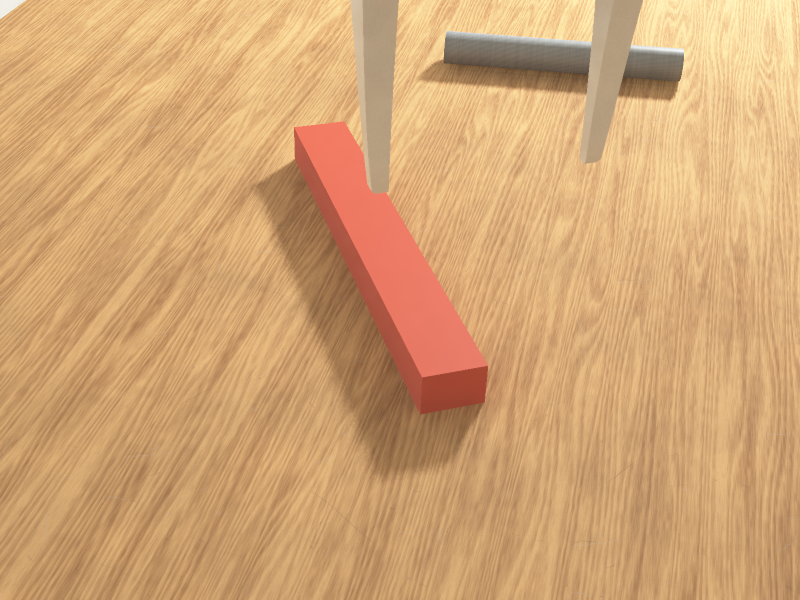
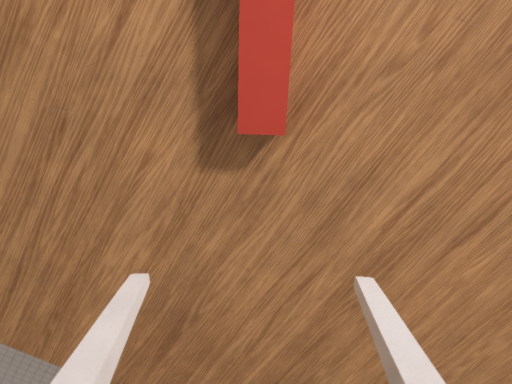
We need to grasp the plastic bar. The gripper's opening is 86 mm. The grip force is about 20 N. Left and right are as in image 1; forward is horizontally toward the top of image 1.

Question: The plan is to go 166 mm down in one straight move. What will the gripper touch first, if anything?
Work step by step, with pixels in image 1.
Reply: Path of the gripper's tip: [486, 174] to [462, 471]
Height above the table: 151 mm to -15 mm
After 153 mm, a finger hits the table at [543, 429].
Answer: The table
